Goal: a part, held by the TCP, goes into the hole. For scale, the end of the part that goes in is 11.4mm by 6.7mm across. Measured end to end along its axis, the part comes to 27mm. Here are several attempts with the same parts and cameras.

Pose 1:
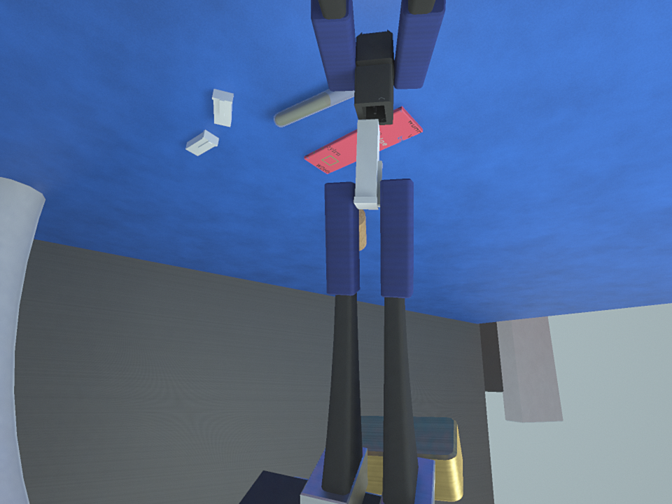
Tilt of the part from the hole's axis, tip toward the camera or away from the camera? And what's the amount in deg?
2° toward
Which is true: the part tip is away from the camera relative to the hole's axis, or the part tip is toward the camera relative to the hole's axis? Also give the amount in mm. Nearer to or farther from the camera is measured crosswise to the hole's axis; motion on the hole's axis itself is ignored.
3 mm away

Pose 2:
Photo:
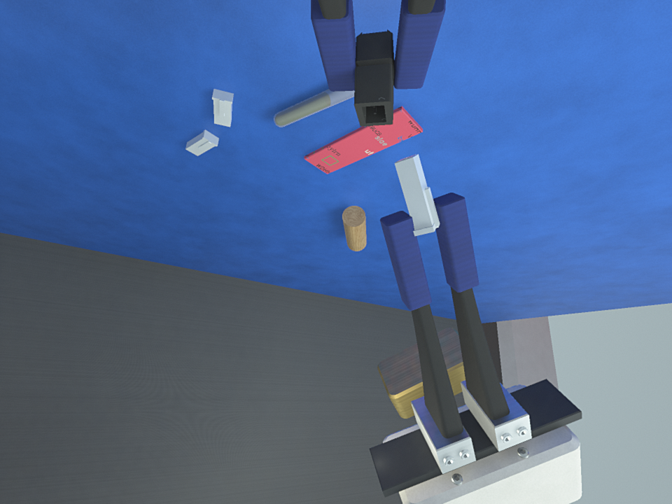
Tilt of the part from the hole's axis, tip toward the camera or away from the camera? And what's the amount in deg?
21° toward
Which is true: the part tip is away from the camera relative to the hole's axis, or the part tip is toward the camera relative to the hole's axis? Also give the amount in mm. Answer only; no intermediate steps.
14 mm away

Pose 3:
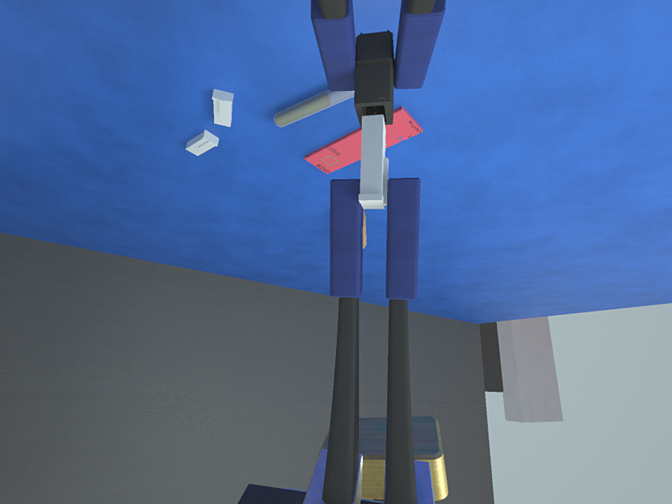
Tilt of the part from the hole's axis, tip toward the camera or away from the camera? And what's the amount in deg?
0°
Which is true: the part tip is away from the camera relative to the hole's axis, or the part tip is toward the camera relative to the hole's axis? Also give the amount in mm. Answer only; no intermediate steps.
0 mm

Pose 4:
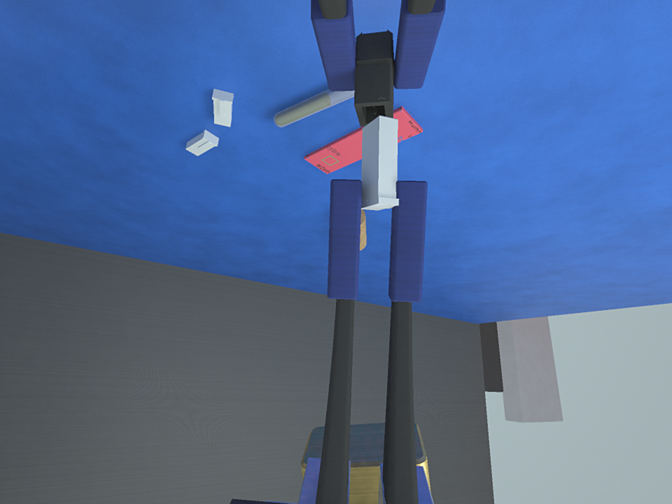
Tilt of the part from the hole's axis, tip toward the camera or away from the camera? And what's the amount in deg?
3° toward
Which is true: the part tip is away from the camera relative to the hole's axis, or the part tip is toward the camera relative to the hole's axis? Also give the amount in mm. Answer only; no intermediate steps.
1 mm toward

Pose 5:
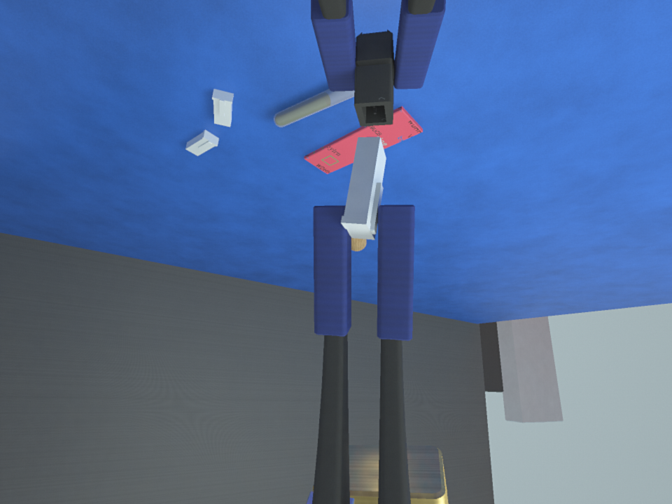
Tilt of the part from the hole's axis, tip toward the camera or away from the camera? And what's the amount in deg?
11° away
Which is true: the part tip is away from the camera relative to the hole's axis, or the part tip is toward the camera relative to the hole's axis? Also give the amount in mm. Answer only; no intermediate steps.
8 mm toward

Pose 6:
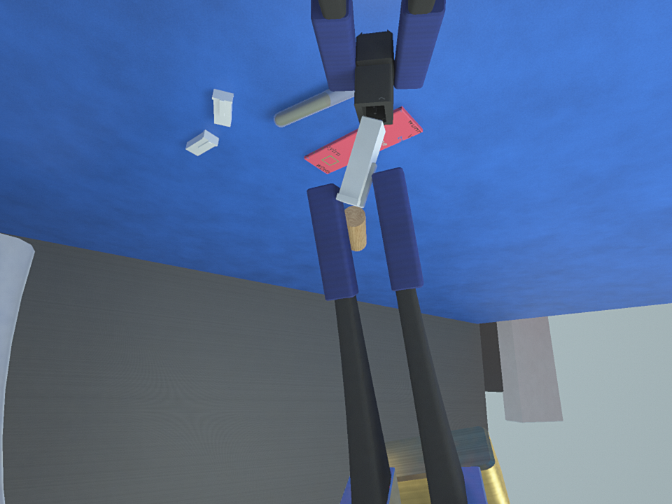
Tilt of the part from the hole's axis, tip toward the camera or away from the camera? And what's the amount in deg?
10° toward
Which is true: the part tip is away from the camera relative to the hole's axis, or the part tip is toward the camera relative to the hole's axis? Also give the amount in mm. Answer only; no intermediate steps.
0 mm
